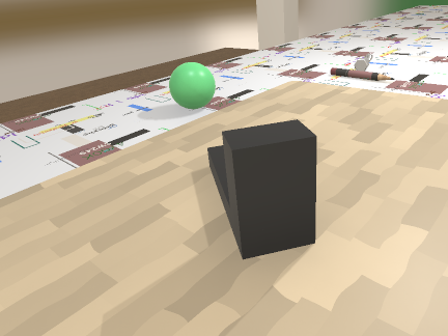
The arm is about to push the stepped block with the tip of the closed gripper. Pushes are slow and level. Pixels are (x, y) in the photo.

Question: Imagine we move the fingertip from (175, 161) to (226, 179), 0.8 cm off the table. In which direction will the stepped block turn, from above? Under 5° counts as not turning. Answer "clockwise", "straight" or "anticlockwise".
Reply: clockwise
